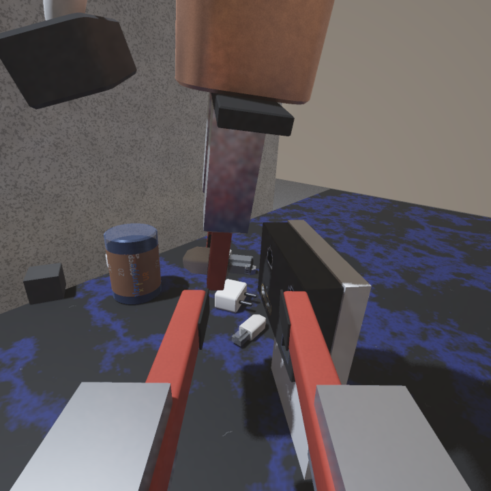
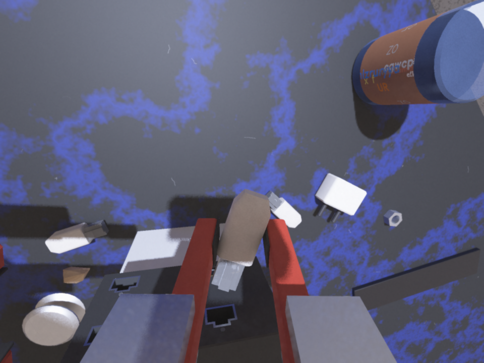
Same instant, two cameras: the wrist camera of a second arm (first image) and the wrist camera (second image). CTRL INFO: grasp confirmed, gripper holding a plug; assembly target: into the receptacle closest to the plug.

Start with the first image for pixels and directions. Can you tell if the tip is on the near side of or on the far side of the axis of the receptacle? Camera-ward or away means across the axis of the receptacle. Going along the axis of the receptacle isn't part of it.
far side

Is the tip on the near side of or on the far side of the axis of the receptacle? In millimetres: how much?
5 mm to the far side

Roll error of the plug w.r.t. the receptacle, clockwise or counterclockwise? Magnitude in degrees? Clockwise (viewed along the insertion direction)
11.7° clockwise

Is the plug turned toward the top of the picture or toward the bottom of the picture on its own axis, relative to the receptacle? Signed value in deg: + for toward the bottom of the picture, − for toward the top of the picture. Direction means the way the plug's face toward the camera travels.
+11.7

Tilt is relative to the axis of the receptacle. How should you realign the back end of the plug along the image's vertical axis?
Tilt it down

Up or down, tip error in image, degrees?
Down 7.1°

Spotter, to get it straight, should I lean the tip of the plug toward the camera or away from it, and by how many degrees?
Away from the camera, 19.1°

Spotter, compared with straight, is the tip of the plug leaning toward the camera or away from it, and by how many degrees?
Toward the camera, 19.1°
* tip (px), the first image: (251, 265)
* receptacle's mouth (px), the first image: (269, 258)
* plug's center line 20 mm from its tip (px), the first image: (222, 262)
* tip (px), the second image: (223, 283)
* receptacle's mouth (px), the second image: (220, 313)
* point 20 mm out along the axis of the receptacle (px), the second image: (219, 277)
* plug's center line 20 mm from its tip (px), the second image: (237, 246)
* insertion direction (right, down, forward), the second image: [0.00, 0.96, 0.29]
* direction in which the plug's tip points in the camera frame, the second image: [-0.33, 0.93, 0.17]
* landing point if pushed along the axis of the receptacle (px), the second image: (224, 302)
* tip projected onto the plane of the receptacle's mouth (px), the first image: (268, 265)

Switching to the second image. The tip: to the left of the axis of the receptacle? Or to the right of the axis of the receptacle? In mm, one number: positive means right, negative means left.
+2

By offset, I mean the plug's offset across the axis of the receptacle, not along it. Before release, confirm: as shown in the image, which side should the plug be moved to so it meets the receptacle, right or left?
Left

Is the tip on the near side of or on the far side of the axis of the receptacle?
far side

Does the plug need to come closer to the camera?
Yes.
